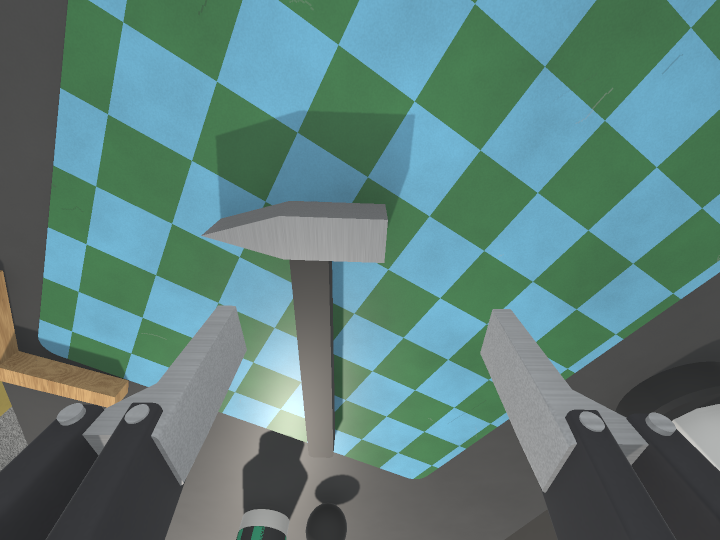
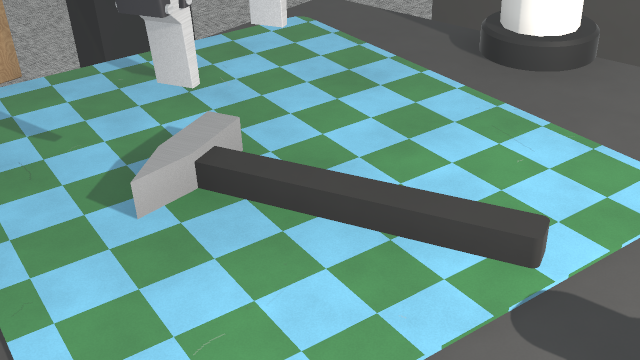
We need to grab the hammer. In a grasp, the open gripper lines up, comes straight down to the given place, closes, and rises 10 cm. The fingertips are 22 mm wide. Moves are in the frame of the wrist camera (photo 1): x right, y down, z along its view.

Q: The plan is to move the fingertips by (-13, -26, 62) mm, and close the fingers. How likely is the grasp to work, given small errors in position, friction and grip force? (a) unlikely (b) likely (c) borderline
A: c

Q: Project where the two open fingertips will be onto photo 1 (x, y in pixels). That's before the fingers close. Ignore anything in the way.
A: (261, 263) and (418, 264)

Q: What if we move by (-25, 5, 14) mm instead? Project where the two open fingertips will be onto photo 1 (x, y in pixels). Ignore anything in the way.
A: (195, 334) and (412, 337)

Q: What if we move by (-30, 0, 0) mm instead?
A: (159, 329) and (403, 332)
